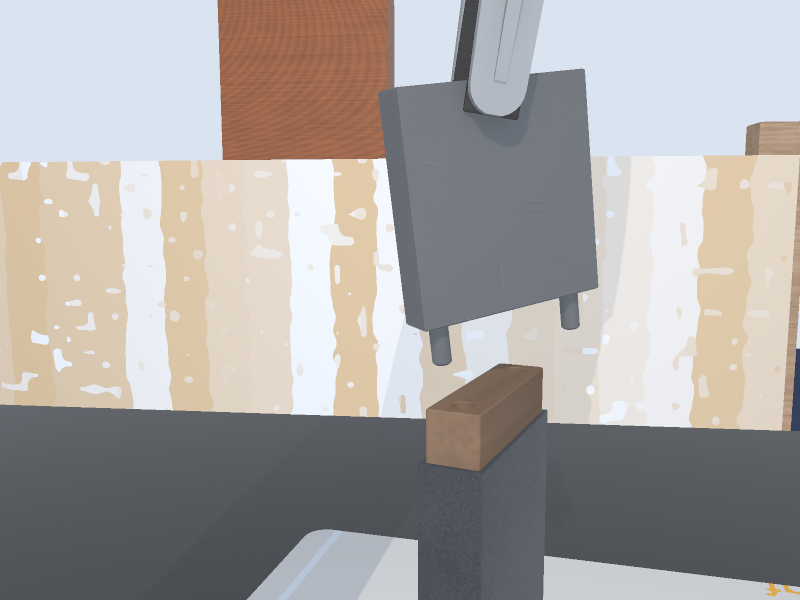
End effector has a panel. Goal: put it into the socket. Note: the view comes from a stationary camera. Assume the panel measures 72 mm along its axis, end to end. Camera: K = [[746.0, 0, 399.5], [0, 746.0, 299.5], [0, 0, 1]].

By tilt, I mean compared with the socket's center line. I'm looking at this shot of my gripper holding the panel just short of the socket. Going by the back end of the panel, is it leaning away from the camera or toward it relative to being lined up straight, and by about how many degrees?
Toward the camera, 7°

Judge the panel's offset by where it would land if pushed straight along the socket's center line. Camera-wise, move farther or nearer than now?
Nearer

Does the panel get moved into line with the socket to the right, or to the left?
left

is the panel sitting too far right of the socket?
yes

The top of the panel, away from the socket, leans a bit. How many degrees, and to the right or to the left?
6° to the left
